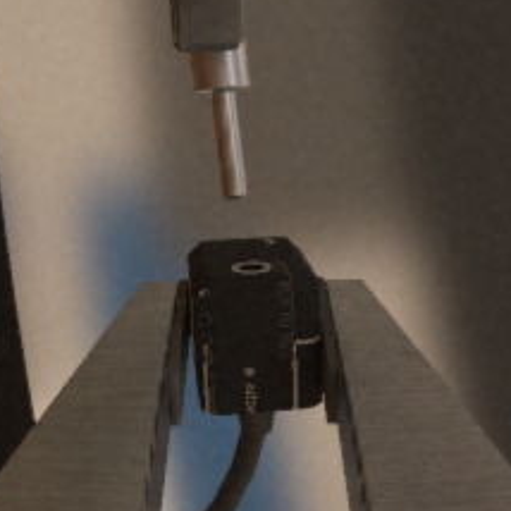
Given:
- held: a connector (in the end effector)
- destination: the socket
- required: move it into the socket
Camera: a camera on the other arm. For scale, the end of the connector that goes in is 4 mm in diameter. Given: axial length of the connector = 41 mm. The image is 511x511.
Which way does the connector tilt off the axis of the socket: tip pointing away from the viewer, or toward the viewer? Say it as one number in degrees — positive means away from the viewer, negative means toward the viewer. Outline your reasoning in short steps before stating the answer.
If it were straight, the connector would be seen about 78° from end-on
It's seen about 88° from end-on
Its rear end leans 88 - 78 = 10° away from the viewer, so its tip points toward the viewer
So: -10

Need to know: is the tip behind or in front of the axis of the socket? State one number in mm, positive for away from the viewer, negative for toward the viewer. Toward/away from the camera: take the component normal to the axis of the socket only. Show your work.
Tip at (235, 199), socket at (251, 267)
Gap along the axis ≈ 8.1 mm
Pushed straight in, it lands at (237, 246)
Its miss has a component of 21.4 px away from the viewer
Scale that way ≈ 1.7 px/mm
Offset = 21.4 / 1.7 = 12.6 mm
So: +12.6

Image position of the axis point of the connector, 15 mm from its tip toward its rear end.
(224, 107)

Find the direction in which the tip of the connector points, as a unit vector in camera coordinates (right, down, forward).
[0.12, 0.99, -0.01]

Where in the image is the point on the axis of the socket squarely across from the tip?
(249, 216)
